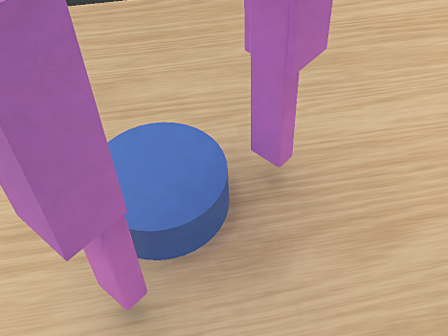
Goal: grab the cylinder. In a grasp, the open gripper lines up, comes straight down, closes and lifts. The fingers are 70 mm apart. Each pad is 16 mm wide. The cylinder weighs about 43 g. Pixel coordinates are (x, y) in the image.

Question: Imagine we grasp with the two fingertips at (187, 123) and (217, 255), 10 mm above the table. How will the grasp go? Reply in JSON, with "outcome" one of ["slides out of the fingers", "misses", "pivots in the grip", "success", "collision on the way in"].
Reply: {"outcome": "success"}
